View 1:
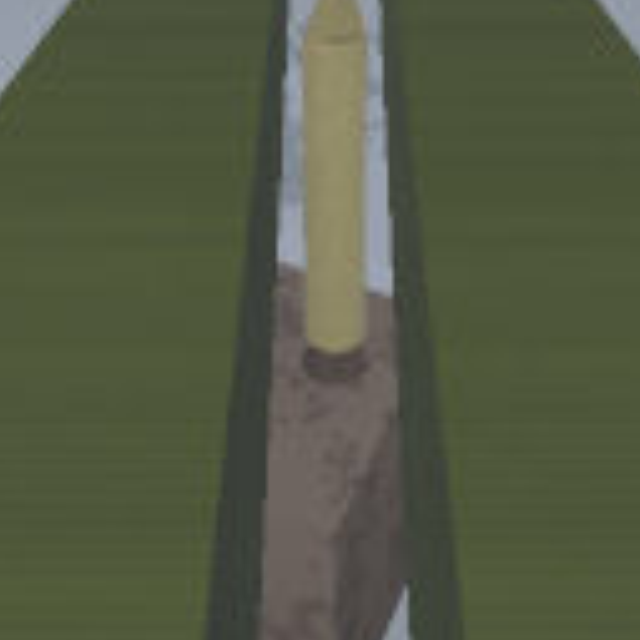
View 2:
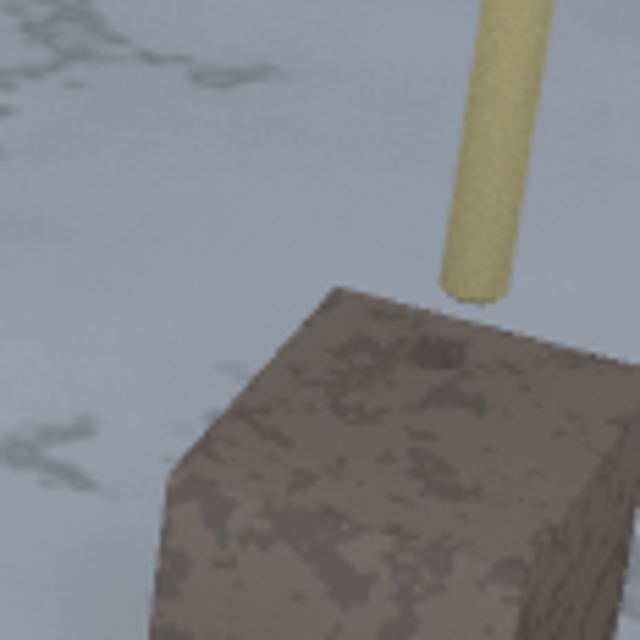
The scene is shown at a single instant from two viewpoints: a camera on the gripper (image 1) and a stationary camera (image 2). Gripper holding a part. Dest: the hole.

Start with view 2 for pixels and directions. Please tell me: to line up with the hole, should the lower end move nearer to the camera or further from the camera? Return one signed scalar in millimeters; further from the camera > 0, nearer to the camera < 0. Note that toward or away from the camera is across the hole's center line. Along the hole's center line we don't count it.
-0.6
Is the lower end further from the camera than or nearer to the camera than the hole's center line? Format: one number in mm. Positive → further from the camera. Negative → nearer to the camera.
0.6
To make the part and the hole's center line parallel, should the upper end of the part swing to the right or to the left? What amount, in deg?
0.0°
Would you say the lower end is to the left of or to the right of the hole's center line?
right
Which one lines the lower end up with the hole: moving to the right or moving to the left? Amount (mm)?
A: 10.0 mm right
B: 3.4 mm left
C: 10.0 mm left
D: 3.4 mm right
B
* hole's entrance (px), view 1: (334, 361)
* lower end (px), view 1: (334, 334)
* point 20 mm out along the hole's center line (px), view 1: (334, 218)
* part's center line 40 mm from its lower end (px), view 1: (334, 26)
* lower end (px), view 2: (473, 292)
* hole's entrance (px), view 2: (428, 352)
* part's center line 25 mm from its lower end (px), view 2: (509, 58)
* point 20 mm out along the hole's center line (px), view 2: (456, 168)
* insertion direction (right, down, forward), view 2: [-0.10, 0.90, 0.42]
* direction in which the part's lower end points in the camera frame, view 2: [-0.10, 0.90, 0.42]
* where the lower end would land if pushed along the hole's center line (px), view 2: (463, 355)
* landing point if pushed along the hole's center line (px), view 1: (334, 383)
